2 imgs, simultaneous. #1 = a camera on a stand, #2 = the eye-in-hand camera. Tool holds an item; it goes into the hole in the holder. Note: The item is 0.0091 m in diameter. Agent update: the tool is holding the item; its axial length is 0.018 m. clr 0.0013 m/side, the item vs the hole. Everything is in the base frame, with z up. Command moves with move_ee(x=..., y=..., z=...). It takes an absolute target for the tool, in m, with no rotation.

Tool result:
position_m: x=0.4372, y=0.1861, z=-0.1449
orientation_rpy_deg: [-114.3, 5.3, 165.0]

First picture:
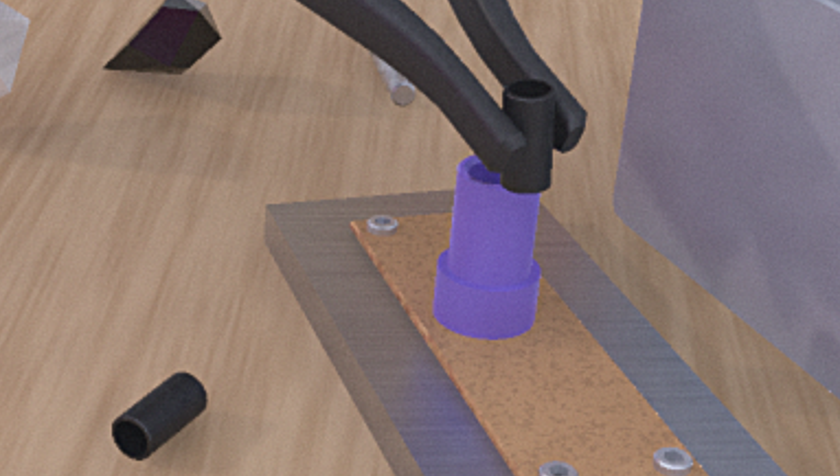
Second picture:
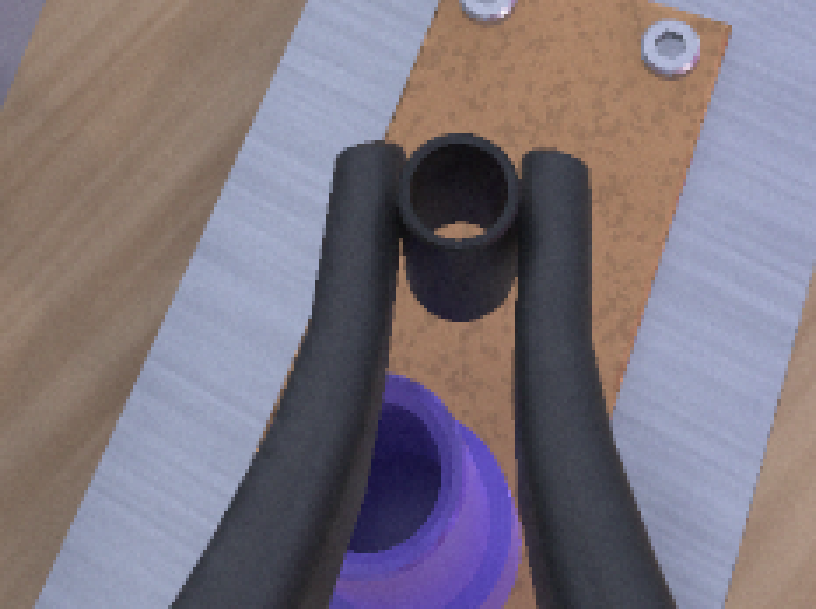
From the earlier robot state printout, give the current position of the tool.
x=0.4372, y=0.1861, z=-0.1449
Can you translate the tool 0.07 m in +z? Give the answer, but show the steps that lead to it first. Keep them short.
Now at x=0.4372, y=0.1861, z=-0.1449
Move by x=0.0000, y=0.0000, z=0.0700
x: 0.4372 + 0.0000 = 0.4372
y: 0.1861 + 0.0000 = 0.1861
z: -0.1449 + 0.0700 = -0.0749
Answer: move_ee(x=0.4372, y=0.1861, z=-0.0749)
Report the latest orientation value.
[-114.3, 5.3, 165.0]
